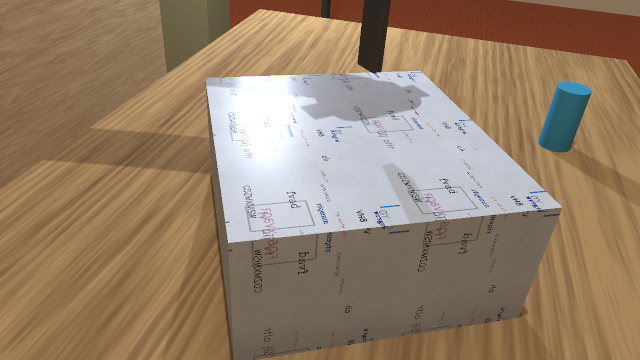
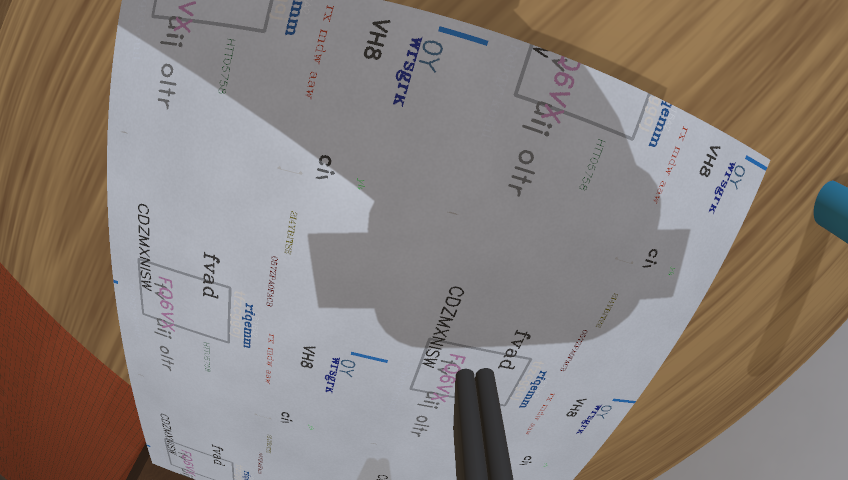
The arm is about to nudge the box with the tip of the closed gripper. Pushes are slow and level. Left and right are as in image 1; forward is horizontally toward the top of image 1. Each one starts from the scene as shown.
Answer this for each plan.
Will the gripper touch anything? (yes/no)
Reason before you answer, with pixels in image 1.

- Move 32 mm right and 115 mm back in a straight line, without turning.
Path of the gripper's tip: (369, 67) to (443, 148)
Height above the table: 131 mm to 131 mm
Nothing is in the way.
Answer: no

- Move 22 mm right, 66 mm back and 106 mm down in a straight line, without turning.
Path of the gripper's tip: (369, 67) to (389, 238)
Height above the table: 131 mm to 25 mm
After 43 mm, a finger hits the box at (384, 131).
Answer: yes

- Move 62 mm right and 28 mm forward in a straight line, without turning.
Path of the gripper's tip: (369, 67) to (444, 59)
Height above the table: 131 mm to 131 mm
Nothing is in the way.
Answer: no

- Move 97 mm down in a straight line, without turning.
Path of the gripper's tip: (369, 67) to (356, 177)
Height above the table: 131 mm to 34 mm
After 36 mm, a finger hits the box at (371, 116).
Answer: yes

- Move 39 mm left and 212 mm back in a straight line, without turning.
Path of the gripper's tip: (369, 67) to (312, 263)
Height above the table: 131 mm to 131 mm
Nothing is in the way.
Answer: no
